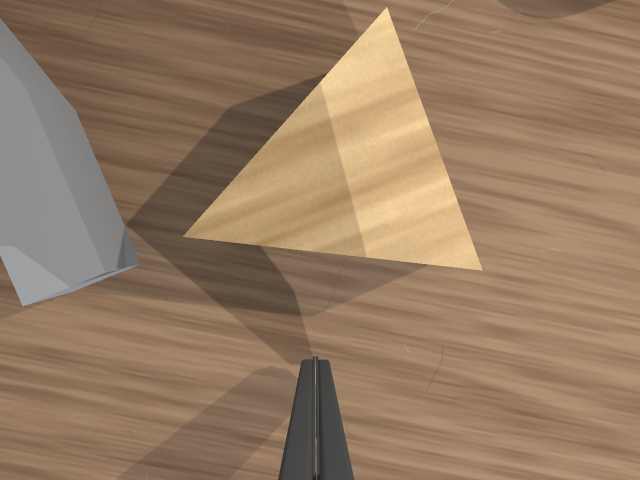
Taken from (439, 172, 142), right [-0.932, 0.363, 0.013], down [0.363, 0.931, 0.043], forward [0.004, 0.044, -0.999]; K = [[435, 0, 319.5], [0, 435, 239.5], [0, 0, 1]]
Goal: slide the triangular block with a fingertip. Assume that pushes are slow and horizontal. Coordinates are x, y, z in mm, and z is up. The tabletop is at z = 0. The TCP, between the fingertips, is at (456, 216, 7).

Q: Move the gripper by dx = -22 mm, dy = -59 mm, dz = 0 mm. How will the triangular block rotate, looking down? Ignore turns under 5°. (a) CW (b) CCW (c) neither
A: a
